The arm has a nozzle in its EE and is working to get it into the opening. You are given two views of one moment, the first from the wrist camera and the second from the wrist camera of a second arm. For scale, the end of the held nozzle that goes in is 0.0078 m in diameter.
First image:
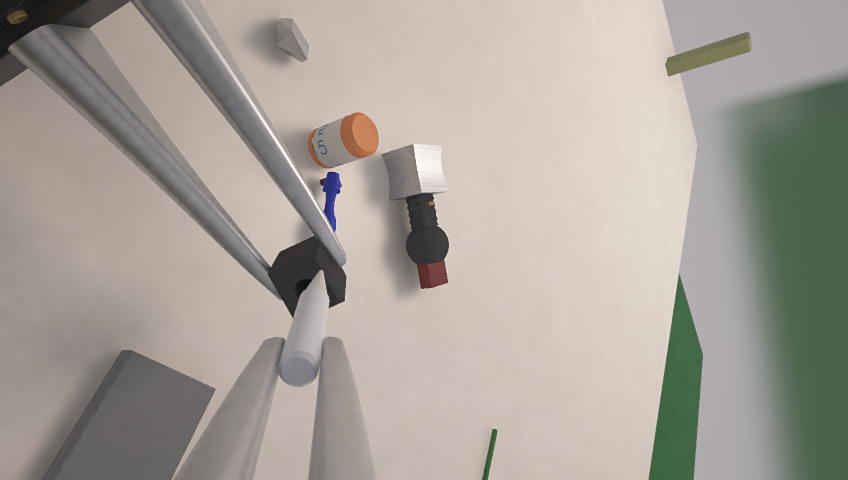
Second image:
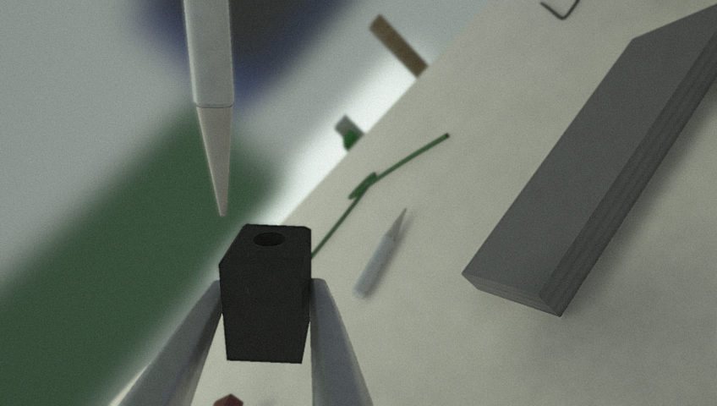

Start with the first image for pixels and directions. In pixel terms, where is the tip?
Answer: (321, 272)
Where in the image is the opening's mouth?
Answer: (306, 289)
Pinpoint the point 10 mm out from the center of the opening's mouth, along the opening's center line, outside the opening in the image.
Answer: (303, 299)
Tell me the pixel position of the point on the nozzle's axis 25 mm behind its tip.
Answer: (315, 298)
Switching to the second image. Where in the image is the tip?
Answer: (223, 214)
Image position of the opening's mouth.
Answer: (269, 239)
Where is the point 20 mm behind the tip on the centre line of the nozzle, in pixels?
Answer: (216, 134)
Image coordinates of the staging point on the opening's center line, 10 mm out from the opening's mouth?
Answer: (268, 204)
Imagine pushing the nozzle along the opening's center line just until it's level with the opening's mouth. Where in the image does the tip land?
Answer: (225, 247)
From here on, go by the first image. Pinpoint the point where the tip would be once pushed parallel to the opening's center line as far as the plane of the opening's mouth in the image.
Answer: (322, 264)
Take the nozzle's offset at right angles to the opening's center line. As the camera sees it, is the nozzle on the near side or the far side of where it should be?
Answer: the near side
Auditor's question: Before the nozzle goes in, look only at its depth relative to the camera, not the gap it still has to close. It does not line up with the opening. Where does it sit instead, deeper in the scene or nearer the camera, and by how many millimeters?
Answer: Nearer the camera, 11.0 mm
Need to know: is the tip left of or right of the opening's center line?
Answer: right
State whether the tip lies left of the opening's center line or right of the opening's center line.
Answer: right
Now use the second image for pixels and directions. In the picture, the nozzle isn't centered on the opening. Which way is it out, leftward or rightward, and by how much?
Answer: Leftward, 11.1 mm
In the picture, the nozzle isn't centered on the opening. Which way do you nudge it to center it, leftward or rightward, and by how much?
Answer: Rightward, 11.1 mm
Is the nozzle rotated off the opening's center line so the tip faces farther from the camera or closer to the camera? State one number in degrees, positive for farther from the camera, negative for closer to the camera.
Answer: 0
